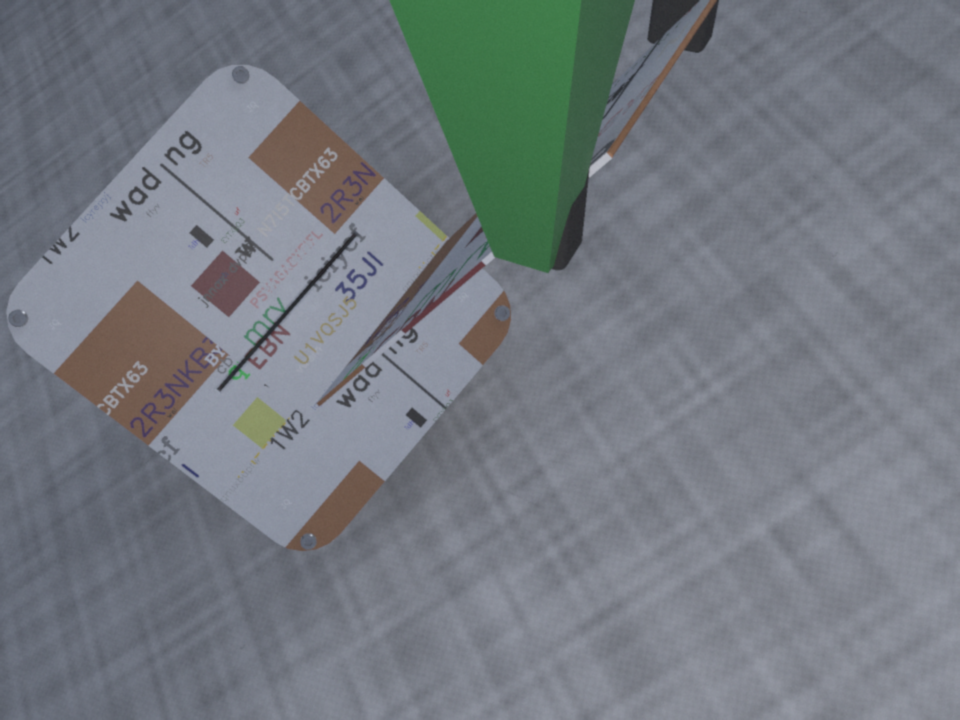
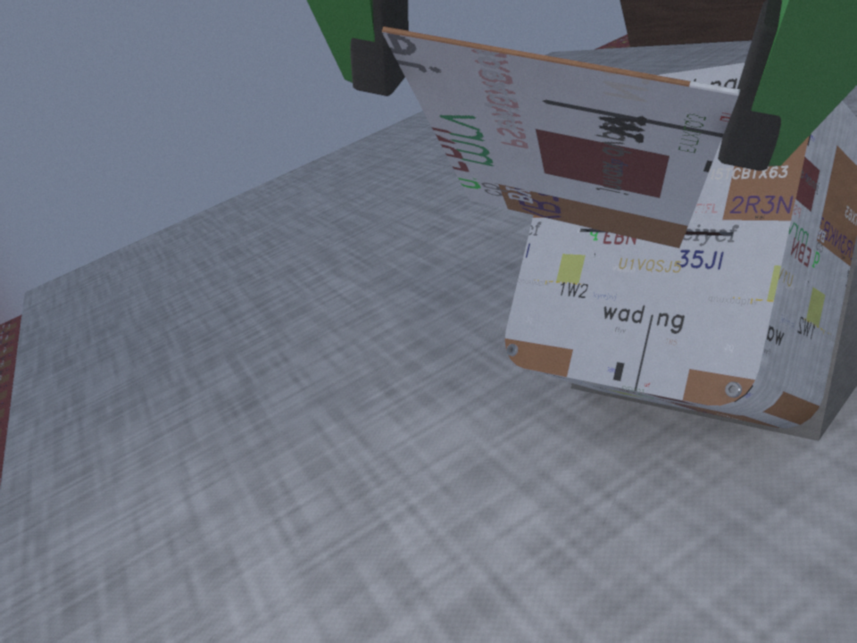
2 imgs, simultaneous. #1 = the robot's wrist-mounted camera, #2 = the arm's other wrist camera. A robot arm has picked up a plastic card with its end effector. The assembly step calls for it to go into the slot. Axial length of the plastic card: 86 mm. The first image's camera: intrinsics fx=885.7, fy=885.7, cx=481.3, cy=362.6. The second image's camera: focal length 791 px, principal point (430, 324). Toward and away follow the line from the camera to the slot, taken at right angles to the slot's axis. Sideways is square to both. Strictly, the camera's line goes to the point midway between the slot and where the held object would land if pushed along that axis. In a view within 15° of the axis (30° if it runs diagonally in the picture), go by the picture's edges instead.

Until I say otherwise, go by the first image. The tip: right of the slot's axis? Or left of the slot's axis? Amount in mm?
18.9 mm right
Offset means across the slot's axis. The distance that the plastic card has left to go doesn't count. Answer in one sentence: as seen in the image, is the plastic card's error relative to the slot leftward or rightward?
Its error is rightward.
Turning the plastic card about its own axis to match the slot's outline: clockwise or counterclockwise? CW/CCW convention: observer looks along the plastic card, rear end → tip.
counterclockwise
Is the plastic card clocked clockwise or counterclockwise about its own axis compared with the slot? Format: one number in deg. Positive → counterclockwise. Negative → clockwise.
-2
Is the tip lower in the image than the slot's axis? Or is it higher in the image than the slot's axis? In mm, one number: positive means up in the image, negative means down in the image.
0.4
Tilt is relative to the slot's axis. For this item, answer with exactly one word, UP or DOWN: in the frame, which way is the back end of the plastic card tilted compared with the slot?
UP
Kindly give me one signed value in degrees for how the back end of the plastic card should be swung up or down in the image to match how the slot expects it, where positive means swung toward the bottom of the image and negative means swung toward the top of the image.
+26°
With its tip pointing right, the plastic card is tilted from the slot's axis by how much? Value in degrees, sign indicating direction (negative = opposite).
-20
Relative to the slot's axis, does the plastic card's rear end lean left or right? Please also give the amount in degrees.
20 deg right
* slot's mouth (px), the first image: (287, 311)
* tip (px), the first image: (388, 316)
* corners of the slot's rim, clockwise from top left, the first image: (351, 235), (355, 238), (222, 389), (219, 386)
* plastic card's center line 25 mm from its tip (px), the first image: (448, 261)
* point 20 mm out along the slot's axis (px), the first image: (290, 313)
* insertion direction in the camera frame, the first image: [-0.24, -0.09, 0.97]
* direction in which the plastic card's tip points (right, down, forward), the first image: [-0.53, 0.37, 0.76]
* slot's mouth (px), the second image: (649, 231)
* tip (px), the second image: (571, 222)
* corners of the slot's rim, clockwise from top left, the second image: (582, 228), (728, 231), (728, 235), (581, 231)
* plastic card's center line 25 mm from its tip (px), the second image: (567, 190)
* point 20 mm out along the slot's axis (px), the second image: (613, 211)
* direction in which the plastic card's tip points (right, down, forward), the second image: [0.21, 0.16, 0.97]
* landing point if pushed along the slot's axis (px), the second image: (676, 277)
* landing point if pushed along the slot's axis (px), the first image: (360, 309)
